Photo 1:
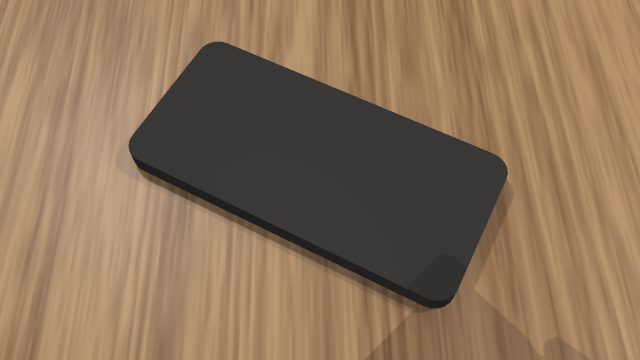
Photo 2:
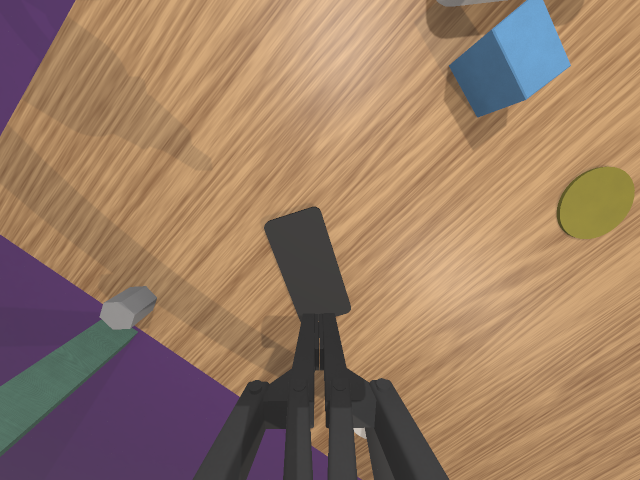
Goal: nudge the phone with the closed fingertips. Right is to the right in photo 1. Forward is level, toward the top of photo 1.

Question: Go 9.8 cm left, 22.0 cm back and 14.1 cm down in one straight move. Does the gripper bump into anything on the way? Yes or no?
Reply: Yes
